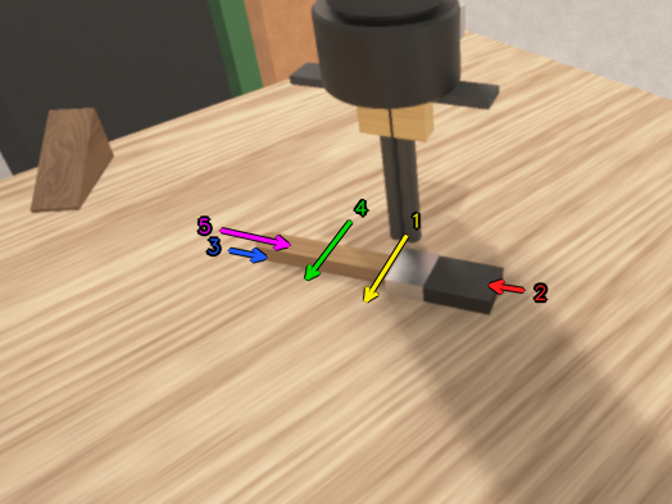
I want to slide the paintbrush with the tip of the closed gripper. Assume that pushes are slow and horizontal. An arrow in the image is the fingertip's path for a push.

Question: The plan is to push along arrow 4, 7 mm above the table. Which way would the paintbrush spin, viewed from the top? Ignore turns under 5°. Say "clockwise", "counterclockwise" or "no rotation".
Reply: counterclockwise
